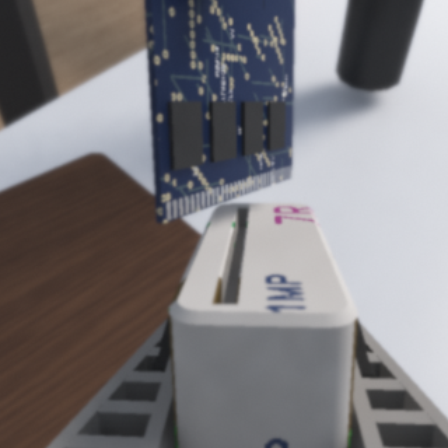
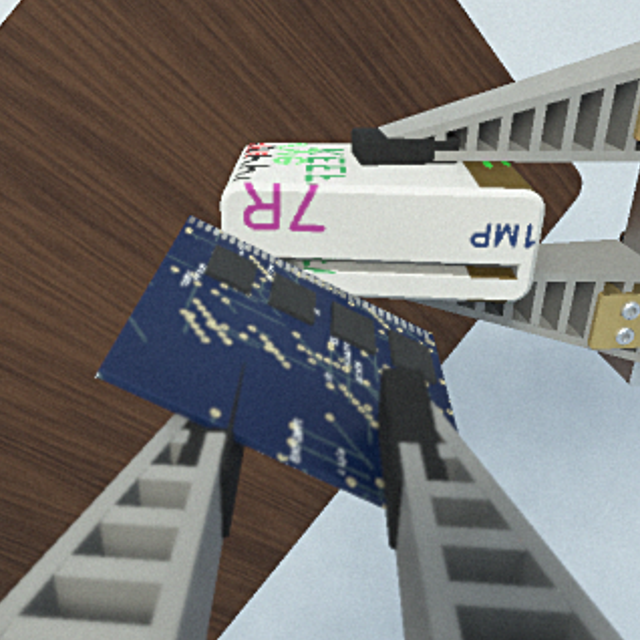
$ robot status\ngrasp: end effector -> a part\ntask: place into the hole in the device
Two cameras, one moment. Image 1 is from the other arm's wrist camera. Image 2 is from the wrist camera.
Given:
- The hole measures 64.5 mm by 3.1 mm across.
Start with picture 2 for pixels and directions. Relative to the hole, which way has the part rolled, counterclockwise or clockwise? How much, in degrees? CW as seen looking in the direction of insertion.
26° clockwise
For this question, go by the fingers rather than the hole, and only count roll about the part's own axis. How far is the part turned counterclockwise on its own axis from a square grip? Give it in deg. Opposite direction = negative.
-26
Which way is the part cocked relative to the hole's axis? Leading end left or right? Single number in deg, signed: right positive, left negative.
1
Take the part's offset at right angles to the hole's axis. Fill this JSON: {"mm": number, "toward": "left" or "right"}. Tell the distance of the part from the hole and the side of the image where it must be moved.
{"mm": 16, "toward": "right"}
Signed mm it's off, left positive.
16 mm
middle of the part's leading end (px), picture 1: (239, 195)
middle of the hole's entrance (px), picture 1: (237, 239)
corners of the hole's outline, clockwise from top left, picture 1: (238, 206), (248, 206), (235, 303), (215, 303)
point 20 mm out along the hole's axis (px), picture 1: (236, 148)
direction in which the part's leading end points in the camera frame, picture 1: [0.02, 0.97, 0.24]
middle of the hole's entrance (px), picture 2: (379, 267)
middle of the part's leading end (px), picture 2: (312, 278)
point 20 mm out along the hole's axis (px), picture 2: (386, 308)
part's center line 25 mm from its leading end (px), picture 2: (307, 334)
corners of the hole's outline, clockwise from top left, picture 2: (244, 257), (519, 266), (517, 278), (245, 268)
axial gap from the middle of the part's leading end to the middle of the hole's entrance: 7 mm
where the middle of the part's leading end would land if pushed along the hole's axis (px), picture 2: (312, 265)
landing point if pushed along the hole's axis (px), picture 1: (239, 221)
